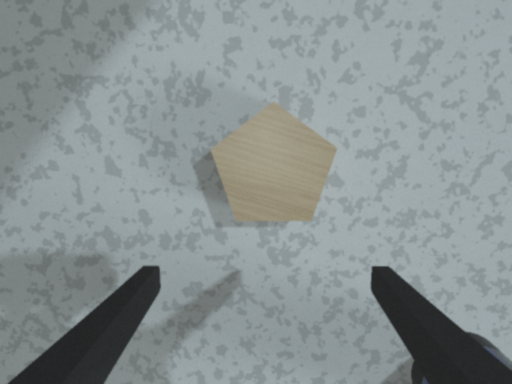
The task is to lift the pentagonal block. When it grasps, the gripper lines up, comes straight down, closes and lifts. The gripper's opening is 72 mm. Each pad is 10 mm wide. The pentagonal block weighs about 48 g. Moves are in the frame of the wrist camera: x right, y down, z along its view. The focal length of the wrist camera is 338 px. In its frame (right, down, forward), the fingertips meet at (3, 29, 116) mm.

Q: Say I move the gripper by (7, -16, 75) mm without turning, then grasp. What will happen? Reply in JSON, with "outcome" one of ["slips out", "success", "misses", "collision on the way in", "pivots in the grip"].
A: {"outcome": "success"}
